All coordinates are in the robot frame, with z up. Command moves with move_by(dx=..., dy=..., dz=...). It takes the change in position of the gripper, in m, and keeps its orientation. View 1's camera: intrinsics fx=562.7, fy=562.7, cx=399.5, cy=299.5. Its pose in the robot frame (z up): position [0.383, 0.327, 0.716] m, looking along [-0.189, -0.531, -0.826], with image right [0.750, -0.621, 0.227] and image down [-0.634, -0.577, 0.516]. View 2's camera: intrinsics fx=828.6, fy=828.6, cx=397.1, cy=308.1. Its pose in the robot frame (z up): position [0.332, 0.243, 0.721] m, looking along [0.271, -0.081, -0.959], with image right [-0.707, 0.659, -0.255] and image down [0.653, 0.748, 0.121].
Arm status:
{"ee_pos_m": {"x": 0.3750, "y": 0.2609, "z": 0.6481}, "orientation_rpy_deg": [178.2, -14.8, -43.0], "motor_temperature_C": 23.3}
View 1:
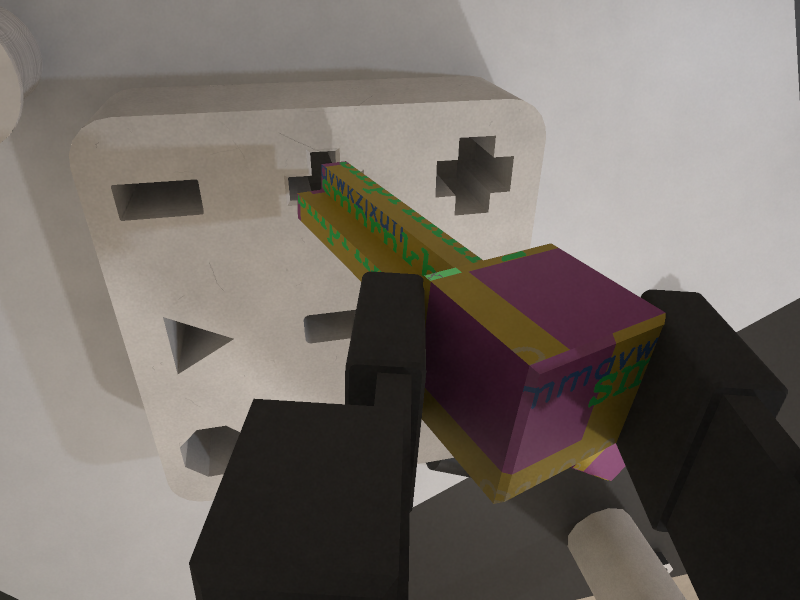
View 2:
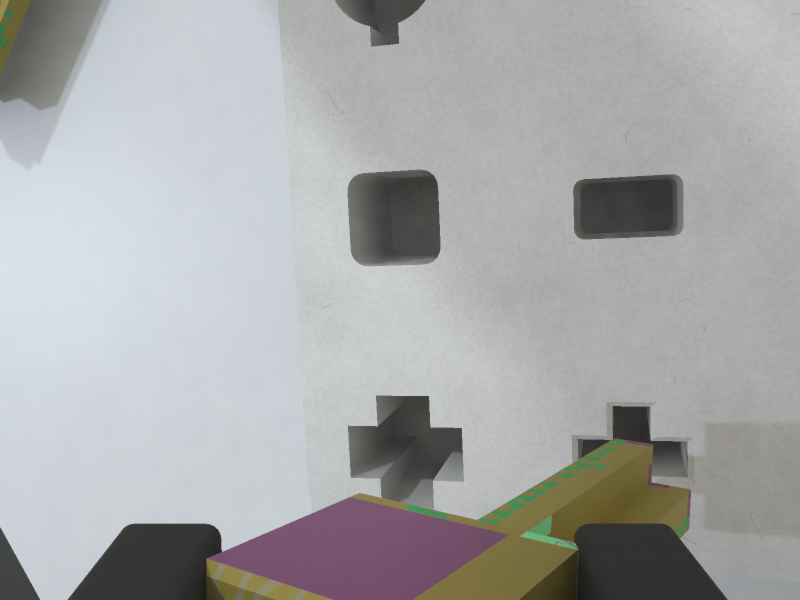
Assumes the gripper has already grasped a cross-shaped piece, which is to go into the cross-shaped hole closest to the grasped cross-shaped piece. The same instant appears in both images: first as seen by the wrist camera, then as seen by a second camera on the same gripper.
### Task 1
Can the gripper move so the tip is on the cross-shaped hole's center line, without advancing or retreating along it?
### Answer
move_by(dx=-0.0017, dy=-0.0013, dz=0.0000)
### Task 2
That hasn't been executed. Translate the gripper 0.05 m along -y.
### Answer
move_by(dx=0.0000, dy=-0.0500, dz=0.0000)
